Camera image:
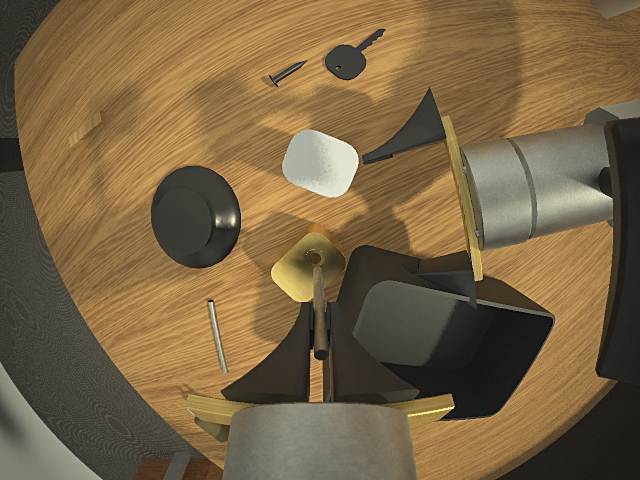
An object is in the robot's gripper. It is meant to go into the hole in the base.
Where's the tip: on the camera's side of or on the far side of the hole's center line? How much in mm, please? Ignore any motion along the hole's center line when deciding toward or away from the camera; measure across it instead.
far side, 7.2 mm
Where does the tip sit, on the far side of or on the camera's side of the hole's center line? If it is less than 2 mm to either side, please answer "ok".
far side
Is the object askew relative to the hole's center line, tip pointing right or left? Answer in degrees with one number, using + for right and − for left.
-2
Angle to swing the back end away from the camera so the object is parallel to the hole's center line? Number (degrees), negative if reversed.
-3
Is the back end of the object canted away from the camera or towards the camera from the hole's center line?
away
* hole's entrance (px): (315, 258)
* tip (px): (317, 270)
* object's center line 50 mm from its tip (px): (319, 314)
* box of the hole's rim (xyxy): [309, 253, 321, 263]
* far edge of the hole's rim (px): (315, 264)
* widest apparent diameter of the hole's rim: 11 px
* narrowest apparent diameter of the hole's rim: 11 px
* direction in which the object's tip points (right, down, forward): [-0.02, -0.28, 0.96]
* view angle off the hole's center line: 17 degrees
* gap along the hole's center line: 0.9 mm
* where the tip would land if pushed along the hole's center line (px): (317, 269)
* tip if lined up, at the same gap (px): (315, 259)
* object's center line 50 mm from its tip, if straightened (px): (316, 308)
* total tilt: 3 degrees
